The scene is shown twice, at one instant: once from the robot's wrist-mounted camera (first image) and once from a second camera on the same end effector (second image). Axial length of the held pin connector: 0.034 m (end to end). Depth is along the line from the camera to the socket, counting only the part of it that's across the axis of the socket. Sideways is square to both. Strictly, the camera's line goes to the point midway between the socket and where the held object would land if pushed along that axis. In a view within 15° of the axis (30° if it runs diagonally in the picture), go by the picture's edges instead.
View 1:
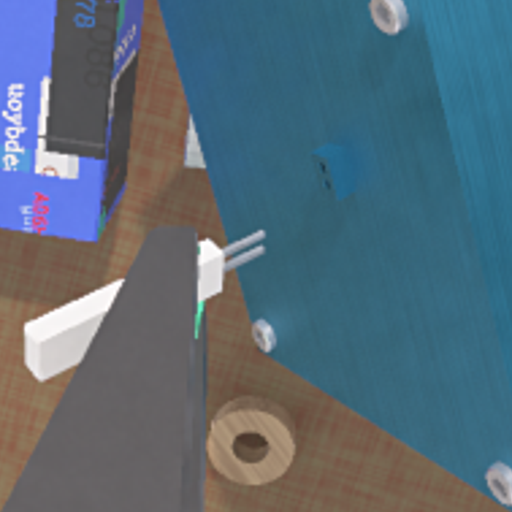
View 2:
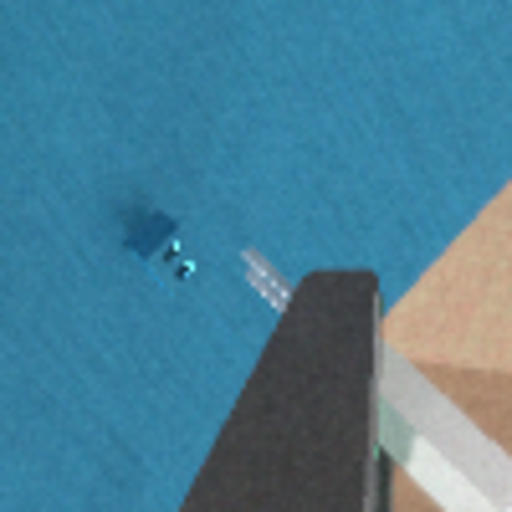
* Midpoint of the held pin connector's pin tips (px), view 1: (262, 241)
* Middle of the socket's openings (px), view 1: (324, 176)
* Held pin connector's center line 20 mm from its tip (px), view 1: (133, 304)
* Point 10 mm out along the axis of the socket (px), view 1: (264, 210)
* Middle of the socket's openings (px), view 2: (178, 263)
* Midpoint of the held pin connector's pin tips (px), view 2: (248, 262)
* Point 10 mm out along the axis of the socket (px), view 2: (247, 318)
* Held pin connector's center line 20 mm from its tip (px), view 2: (401, 411)
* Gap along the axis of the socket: 10.3 mm
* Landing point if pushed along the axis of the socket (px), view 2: (176, 206)
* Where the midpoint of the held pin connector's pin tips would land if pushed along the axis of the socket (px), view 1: (322, 206)
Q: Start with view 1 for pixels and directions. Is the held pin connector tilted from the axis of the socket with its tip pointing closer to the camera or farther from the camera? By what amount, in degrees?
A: 6 deg farther
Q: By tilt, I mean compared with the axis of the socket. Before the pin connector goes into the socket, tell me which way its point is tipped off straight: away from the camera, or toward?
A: Away
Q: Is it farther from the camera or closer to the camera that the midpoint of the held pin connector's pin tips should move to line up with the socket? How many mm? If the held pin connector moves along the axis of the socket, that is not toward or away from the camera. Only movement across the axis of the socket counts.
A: 4.9 mm closer
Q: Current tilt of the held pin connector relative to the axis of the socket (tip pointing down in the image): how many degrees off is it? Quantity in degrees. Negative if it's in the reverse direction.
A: 4
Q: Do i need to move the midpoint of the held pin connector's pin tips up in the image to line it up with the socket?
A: Yes
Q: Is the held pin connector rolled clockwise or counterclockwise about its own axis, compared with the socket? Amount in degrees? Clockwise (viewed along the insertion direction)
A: Hard to tell from this view: somewhere between 37 deg clockwise and 6 deg clockwise. I'd look again from closer, or from another side.
